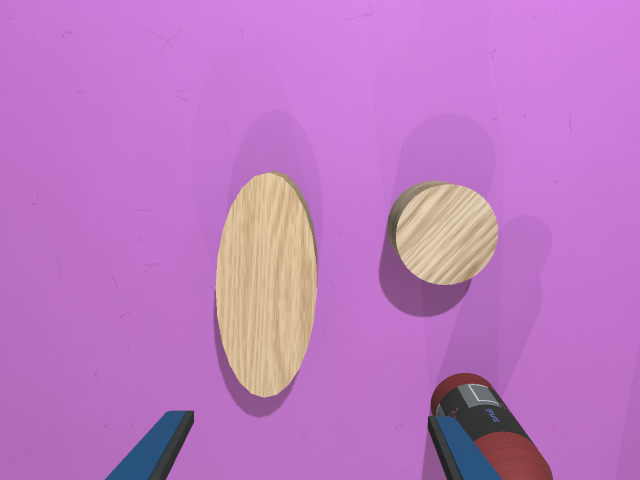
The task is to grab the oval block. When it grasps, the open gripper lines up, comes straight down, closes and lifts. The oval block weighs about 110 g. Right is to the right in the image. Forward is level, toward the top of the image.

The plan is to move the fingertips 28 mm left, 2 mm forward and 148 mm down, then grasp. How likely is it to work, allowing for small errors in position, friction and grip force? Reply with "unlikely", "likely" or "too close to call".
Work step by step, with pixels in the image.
Open fingertips: [213, 281] and [329, 283]
Their height above the table: 9 mm
Way in: clear.
The fingers overlap it by 24 mm from their tips.
Width at the pads: 55 mm
Once gripped, the pads press on it head-on.
Weight: about 110 g
Center of mass: [269, 282], 3 mm horizontally from the middle of where it's gripped
The pads can hold that.
Answer: likely

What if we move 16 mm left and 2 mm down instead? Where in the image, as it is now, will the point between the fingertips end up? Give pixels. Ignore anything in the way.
[259, 415]

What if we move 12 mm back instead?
[310, 455]

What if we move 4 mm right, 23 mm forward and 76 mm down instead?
[325, 280]

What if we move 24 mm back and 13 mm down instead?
[312, 465]

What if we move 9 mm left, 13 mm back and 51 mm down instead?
[291, 379]

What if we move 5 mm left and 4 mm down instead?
[293, 412]
